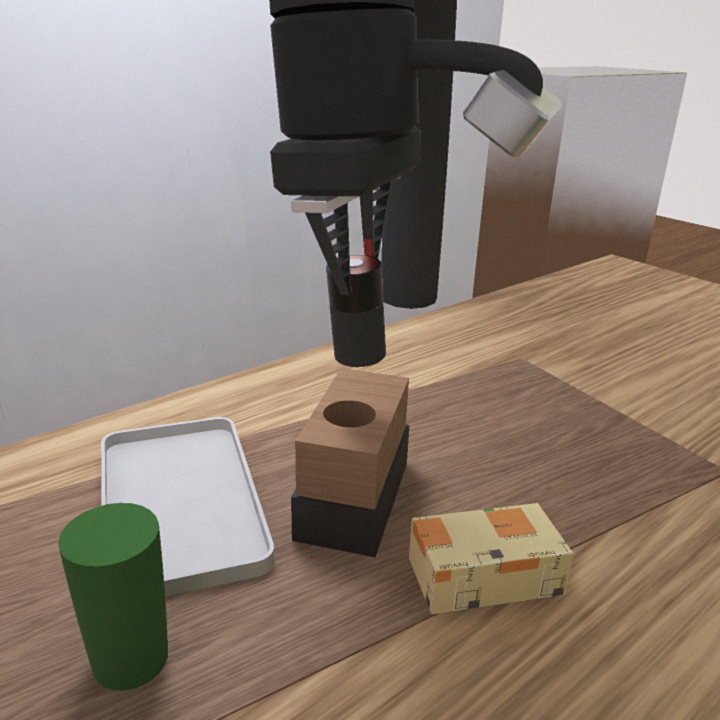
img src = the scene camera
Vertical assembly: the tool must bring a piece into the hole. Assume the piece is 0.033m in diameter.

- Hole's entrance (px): (349, 413)
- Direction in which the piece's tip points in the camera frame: [0.07, 0.87, 0.49]
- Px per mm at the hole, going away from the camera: 0.8
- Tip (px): (360, 354)
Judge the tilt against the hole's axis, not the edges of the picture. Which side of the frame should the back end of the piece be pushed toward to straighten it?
Right
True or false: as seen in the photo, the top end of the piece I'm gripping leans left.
True
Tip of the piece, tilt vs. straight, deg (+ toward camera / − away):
-3°
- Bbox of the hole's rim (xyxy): [323, 400, 375, 427]
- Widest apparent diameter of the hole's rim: 53 px
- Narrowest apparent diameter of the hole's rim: 27 px
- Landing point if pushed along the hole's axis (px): (358, 415)
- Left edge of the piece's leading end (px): (334, 356)
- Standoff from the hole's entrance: 44.6 mm
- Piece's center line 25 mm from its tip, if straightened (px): (361, 318)
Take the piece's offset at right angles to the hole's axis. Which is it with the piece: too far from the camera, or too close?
Too close to the camera, 2.0 mm.
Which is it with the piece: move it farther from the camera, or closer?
Move it farther from the camera, 2.0 mm.
